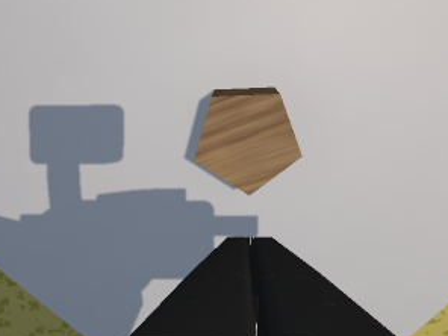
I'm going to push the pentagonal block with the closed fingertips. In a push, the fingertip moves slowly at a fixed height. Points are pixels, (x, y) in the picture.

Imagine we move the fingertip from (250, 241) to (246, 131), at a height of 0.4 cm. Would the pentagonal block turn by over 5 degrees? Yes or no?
No
